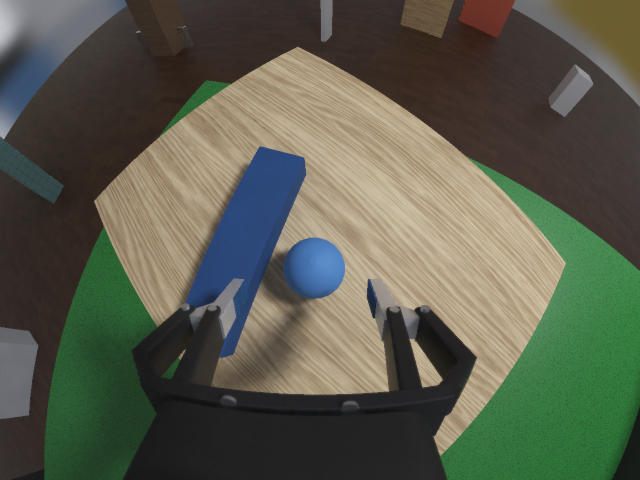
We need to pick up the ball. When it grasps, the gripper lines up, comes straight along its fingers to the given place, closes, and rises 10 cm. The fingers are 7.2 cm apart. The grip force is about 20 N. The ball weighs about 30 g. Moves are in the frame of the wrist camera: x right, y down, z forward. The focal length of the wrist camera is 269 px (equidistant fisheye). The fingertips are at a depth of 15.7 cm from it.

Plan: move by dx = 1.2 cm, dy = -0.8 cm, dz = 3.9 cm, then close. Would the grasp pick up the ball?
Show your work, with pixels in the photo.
Open fingertips: (276, 268) and (374, 267)
Their height above the table: 2.7 cm
Way in: clear.
The fingers overlap it by 1.9 cm from their tips.
Width at the pads: 4.4 cm
Once gripped, the pads press on it about 15° from head-on.
Weight: about 30 g
Center of mass: (314, 268)
The pads can hold that.
Answer: Yes.

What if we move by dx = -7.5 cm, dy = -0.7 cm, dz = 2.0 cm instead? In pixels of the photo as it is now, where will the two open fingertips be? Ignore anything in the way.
(160, 269) and (249, 272)

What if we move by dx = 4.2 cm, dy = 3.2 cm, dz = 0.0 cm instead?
(316, 339) and (428, 333)

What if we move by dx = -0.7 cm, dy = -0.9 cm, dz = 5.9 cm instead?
(257, 264) and (345, 264)

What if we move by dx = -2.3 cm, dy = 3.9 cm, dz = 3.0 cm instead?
(230, 330) and (326, 334)
